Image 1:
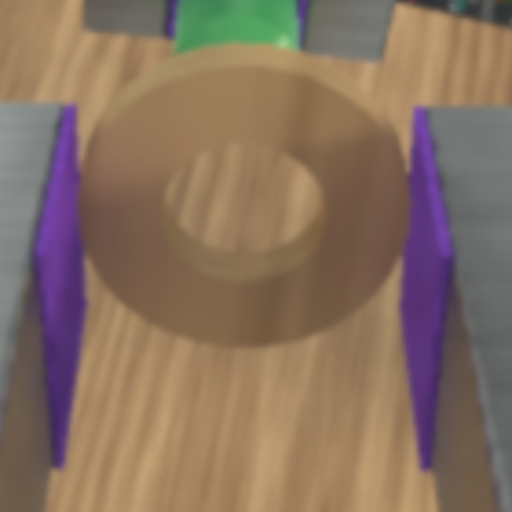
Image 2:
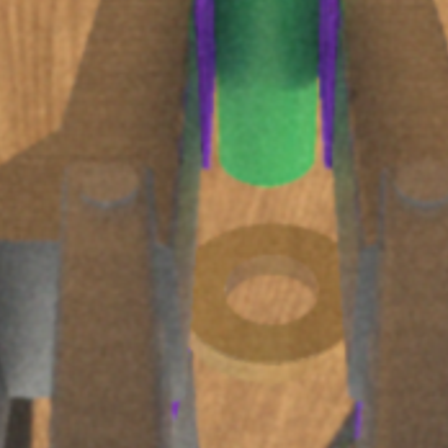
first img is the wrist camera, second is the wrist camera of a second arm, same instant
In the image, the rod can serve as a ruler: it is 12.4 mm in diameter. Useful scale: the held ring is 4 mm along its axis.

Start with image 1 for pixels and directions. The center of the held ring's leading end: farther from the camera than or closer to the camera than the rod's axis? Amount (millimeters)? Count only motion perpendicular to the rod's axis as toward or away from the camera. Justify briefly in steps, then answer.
Image 1: leading end at (244, 187), rod at (235, 83)
Image 2: leading end at (271, 288), rod at (266, 165)
Let g be the gap along the axis, d the offset away from image 1's camera, and s the offset to the right in image 1
s ≈ 0.9 mm
In image 1 it looks 8.7 mm out along the axis: 0.47 g + 0.88 d - 0.01 s = 8.7
In image 2 it looks 17.4 mm out along the axis: 0.75 g - 0.66 d + 0.07 s = 17.4
Solving: g = 21.6 mm, d = -1.7 mm
=> Closer, 1.7 mm
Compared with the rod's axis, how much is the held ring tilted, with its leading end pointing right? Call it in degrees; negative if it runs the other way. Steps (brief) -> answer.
Leading end at (244, 187)
10 mm back along its center line: (243, 254)
If it were straight, that would be at (243, 254)
The difference has a component of 0.0 px right
At about 12.81 px/mm, that's 0.0 / 12.81 = 0.0 mm
Its rear end leans asin(0.0 / 10) = 0° that way
=> 0
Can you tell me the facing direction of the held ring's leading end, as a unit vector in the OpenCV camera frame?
[0.00, -0.53, 0.85]
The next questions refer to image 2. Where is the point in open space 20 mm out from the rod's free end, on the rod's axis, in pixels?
(266, 271)
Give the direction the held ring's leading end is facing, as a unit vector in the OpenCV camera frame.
[0.00, -0.83, -0.56]
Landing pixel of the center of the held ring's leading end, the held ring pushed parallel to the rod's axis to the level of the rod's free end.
(272, 174)
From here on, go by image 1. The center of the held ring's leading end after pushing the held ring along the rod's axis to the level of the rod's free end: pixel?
(244, 67)
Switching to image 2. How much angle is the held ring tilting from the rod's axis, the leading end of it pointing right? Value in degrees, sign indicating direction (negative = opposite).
0
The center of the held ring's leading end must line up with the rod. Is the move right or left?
Left
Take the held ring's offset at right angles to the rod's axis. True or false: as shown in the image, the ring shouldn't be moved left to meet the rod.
False
